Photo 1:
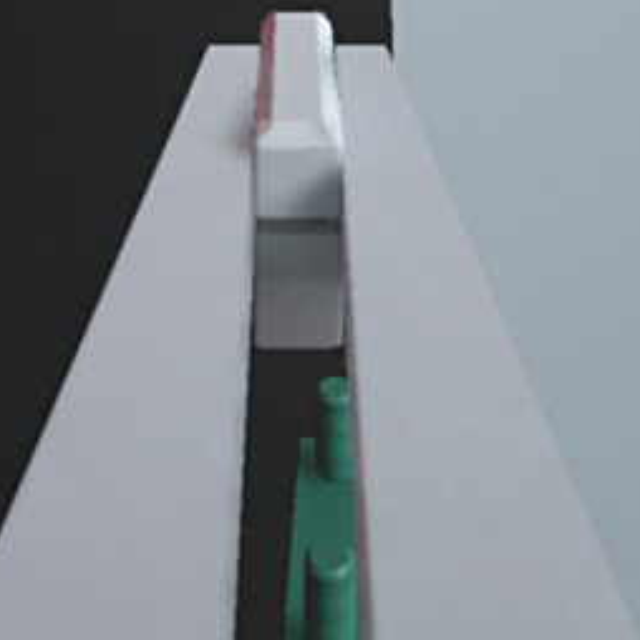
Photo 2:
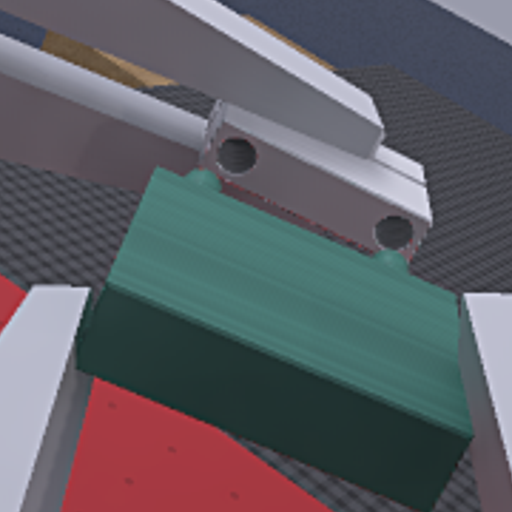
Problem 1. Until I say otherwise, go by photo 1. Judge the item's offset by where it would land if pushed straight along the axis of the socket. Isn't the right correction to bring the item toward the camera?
No

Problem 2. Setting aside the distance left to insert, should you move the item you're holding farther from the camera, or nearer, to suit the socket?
Farther

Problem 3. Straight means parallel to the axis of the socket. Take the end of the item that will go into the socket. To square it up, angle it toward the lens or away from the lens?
Toward the lens

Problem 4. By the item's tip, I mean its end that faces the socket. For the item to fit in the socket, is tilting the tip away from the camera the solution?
No

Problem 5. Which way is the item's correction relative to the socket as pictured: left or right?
Left

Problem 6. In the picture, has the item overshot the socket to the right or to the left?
It has overshot to the right.
